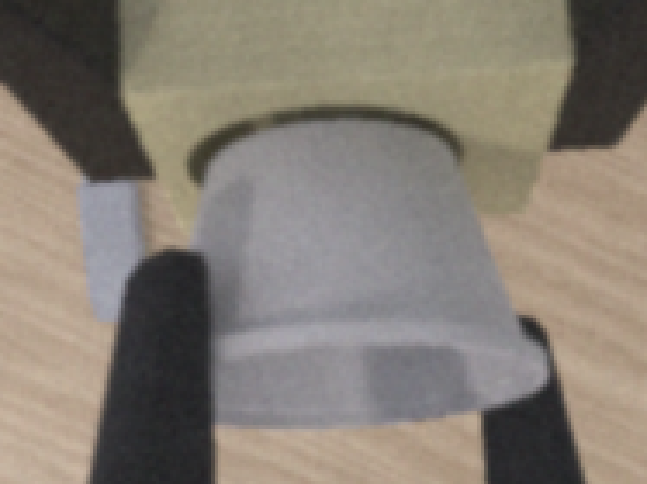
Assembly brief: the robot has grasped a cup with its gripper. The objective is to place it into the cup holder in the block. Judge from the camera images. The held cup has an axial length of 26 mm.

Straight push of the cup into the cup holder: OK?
Yes. It's lined up and straight, so push it straight in.

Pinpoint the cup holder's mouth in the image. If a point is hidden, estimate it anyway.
(324,164)

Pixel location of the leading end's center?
(330,170)

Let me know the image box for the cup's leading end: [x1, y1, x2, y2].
[207, 119, 453, 213]

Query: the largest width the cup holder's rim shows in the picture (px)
277

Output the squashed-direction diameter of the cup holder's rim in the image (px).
105

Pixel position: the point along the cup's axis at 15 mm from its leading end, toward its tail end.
(338,295)

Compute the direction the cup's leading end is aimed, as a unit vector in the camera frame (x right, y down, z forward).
[-0.05, -0.95, 0.32]

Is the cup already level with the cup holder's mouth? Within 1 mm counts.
yes

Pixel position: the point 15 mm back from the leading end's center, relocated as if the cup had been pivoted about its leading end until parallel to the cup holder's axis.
(338,295)

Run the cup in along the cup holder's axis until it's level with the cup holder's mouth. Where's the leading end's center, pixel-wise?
(330,165)
